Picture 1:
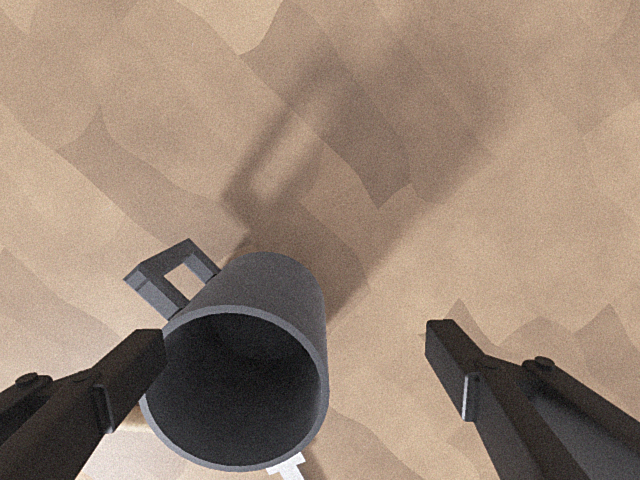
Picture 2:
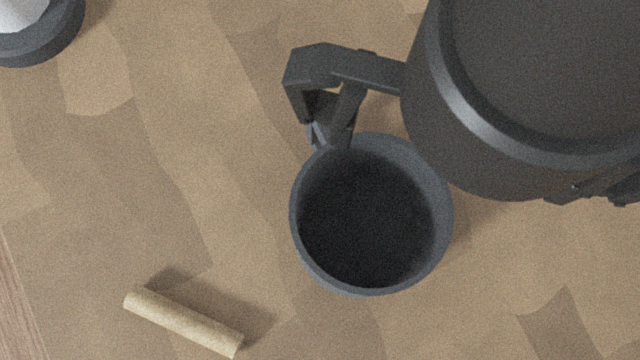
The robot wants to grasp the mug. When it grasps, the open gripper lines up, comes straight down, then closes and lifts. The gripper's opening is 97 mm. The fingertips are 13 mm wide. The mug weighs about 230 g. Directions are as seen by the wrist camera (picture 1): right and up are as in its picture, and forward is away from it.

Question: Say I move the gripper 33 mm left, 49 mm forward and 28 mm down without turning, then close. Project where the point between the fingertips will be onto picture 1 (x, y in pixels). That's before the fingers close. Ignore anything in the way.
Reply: (241, 364)

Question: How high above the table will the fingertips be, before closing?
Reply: 58 mm

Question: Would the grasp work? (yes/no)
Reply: yes

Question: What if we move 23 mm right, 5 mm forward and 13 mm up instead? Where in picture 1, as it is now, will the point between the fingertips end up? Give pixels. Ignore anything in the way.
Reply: (354, 305)

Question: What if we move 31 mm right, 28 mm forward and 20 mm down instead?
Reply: (366, 364)

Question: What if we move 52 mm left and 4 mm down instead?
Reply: (155, 354)
